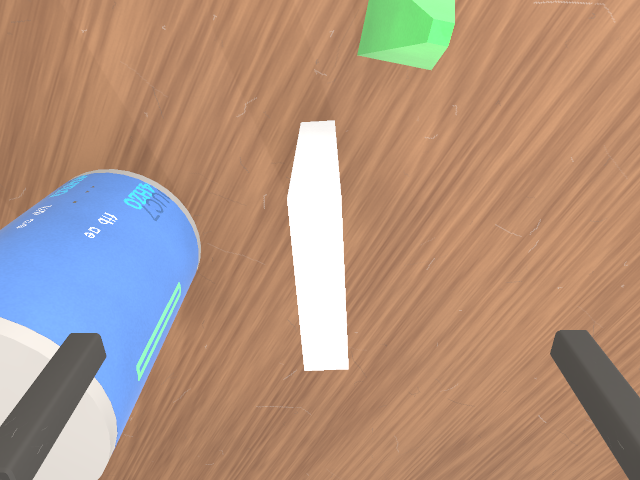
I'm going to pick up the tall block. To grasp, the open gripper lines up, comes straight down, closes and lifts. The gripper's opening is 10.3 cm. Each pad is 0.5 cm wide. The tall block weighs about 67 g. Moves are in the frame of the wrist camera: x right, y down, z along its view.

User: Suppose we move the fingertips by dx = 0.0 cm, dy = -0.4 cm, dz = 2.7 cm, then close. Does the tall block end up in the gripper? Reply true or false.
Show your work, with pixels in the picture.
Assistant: Open fingertips: (146, 309) and (504, 307)
Their height above the table: 9.0 cm
Way in: clear.
Between the pads: nothing. They close 0.5 cm short of it.
Answer: false

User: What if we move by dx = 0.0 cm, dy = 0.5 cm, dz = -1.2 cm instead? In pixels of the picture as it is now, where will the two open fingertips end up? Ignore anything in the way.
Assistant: (76, 381) and (582, 379)

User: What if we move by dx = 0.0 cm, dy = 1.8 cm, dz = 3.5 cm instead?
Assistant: (157, 379) and (494, 377)
